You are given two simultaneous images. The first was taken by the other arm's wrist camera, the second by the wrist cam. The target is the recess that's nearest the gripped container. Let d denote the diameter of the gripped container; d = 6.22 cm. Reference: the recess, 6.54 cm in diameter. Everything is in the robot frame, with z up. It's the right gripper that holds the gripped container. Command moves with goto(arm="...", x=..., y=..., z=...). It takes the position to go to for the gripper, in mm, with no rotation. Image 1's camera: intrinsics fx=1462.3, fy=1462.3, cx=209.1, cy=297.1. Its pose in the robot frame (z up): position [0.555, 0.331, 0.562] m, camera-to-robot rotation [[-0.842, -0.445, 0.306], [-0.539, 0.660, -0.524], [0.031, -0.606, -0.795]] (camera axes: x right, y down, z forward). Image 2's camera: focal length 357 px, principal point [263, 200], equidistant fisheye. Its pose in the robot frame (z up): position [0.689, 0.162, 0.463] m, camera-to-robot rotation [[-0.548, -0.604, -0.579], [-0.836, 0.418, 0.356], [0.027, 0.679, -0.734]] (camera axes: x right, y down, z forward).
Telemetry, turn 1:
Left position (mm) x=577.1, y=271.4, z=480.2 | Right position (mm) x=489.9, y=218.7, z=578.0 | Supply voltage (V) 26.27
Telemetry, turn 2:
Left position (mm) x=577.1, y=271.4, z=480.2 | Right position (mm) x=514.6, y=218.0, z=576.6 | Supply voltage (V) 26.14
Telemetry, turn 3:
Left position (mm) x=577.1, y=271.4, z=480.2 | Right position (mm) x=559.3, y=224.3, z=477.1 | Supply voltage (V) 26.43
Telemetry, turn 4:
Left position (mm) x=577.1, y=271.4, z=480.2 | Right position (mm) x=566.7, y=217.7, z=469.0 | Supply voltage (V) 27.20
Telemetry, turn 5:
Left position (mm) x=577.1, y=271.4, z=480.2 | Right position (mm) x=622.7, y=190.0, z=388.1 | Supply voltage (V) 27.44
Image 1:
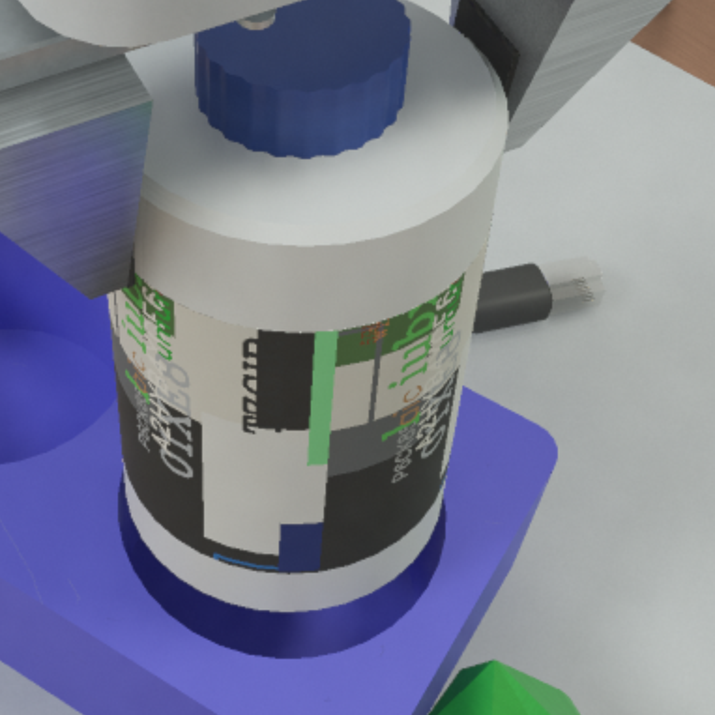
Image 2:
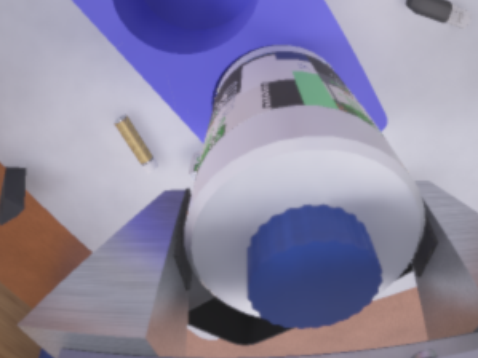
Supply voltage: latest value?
27.44 V

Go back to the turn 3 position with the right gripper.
goto(arm="right", x=559.3, y=224.3, z=477.1)
